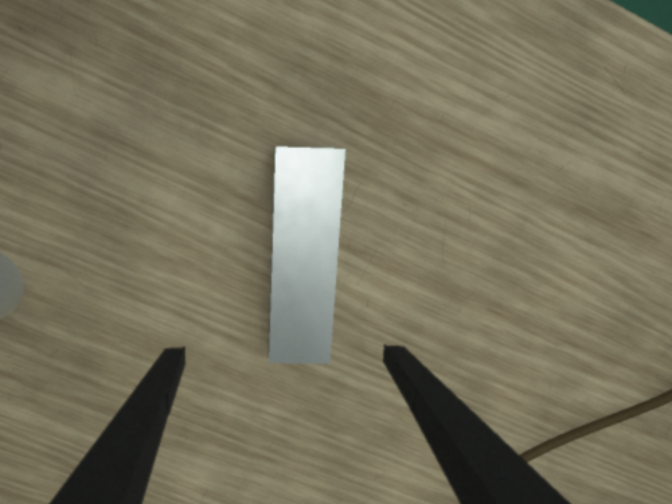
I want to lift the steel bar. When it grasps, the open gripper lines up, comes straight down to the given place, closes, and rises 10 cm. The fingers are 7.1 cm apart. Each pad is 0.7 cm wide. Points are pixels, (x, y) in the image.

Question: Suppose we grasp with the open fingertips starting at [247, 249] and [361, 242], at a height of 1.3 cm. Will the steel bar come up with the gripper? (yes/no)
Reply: yes
